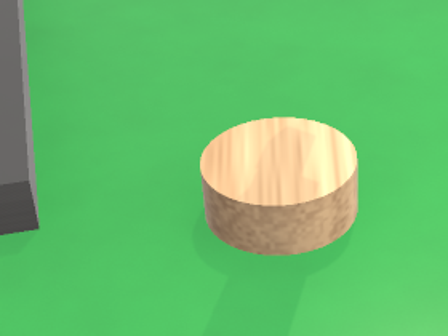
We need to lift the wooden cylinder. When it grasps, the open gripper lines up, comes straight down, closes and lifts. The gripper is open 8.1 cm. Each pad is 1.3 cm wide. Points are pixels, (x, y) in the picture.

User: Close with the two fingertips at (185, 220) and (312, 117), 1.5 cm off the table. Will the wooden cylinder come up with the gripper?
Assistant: Yes
